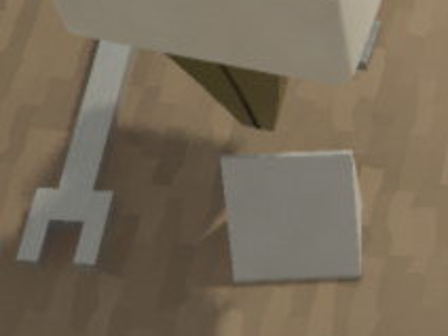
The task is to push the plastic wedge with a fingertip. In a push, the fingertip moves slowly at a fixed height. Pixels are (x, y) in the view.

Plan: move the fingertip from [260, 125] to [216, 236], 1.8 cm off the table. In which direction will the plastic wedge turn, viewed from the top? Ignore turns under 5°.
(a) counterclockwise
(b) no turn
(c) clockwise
a

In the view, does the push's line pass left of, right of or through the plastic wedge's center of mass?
Left of it

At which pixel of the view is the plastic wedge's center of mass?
[295, 214]
